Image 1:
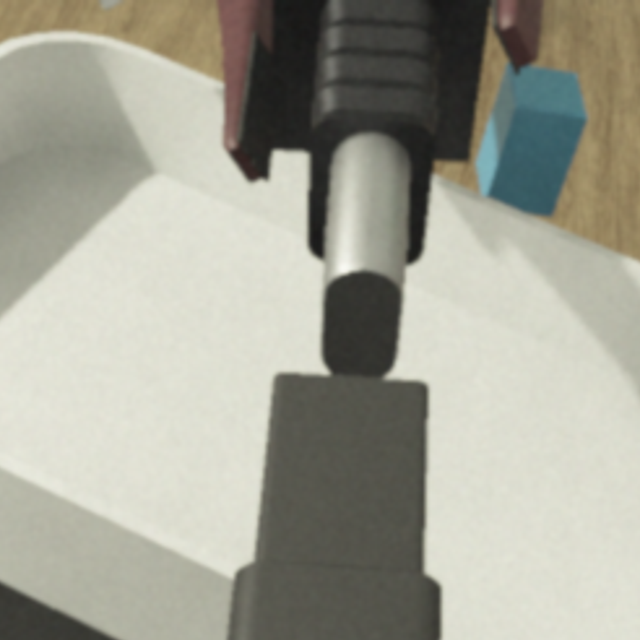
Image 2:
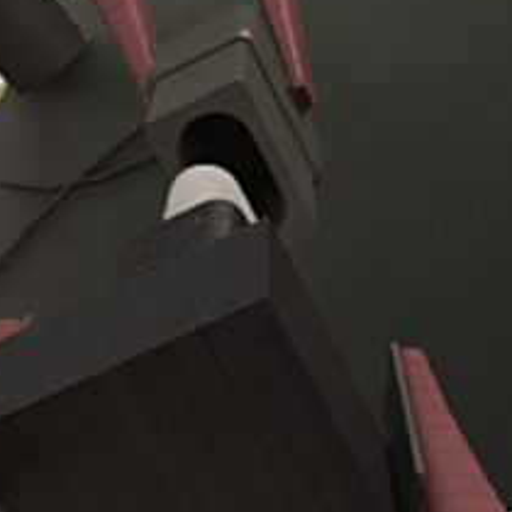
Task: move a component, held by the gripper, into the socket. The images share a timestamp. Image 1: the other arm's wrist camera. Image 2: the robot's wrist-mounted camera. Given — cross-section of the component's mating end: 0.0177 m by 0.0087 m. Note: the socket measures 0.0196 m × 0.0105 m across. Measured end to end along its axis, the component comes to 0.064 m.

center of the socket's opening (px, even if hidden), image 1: [346, 458]
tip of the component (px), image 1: [360, 329]
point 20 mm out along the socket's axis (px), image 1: [355, 316]
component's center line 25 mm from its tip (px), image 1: [370, 176]
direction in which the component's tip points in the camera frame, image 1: [-0.06, 0.82, -0.57]
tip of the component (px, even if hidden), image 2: [222, 229]
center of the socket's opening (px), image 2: [231, 180]
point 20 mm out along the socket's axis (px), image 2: [227, 233]
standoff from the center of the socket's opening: 18 mm
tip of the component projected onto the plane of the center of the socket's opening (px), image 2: [226, 181]
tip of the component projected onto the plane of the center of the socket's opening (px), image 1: [352, 458]
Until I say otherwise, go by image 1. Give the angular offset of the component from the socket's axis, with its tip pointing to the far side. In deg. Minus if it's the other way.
0
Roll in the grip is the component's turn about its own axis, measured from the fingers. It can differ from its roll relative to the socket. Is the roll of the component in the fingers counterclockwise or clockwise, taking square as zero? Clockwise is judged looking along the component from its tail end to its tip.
counterclockwise
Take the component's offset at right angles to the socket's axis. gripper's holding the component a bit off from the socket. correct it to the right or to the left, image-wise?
to the left
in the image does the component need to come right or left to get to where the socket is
left
